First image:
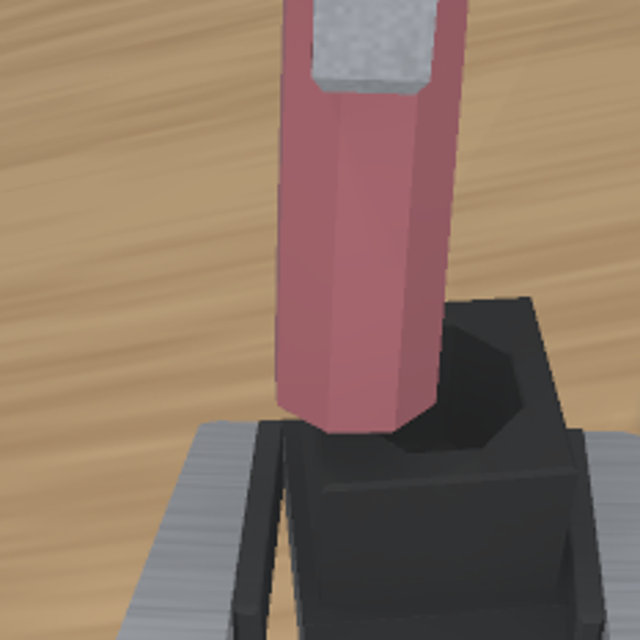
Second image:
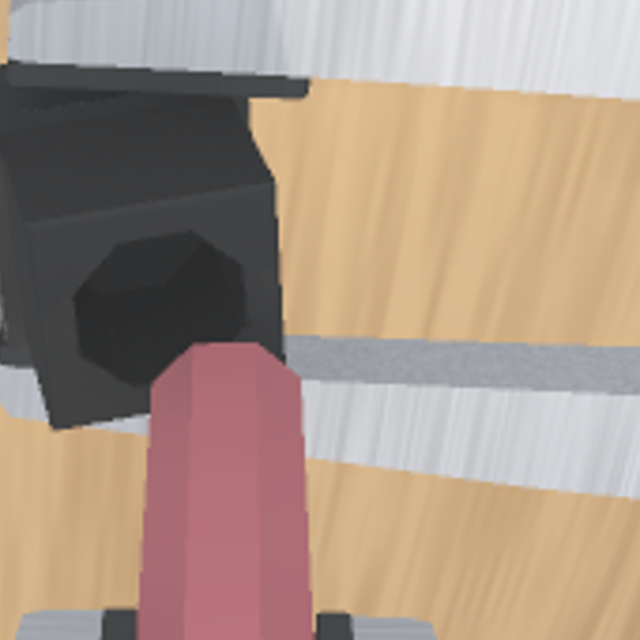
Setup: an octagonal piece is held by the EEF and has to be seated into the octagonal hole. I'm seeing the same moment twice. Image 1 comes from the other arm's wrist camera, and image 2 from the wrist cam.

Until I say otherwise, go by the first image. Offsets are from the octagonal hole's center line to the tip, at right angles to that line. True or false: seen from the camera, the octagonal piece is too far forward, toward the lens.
True
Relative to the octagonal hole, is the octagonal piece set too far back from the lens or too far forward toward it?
Too far forward toward the lens, 4.8 mm.
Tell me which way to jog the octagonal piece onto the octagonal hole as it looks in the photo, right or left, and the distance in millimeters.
Right, 5.8 millimeters
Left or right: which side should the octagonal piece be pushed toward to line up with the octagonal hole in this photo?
right
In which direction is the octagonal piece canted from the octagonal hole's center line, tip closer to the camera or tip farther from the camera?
Closer
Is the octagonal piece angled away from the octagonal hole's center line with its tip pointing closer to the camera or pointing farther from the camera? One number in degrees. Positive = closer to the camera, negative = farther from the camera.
13
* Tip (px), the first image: [353, 392]
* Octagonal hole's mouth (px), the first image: [433, 384]
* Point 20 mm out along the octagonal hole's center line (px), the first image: [450, 178]
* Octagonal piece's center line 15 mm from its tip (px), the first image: [363, 205]
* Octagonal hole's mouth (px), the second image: [161, 312]
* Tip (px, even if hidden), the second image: [227, 401]
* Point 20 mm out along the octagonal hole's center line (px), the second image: [221, 467]
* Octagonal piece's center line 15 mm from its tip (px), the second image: [227, 519]
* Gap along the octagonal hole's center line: 3.8 mm
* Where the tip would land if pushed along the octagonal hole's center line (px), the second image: [216, 374]
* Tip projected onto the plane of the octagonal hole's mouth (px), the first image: [352, 427]
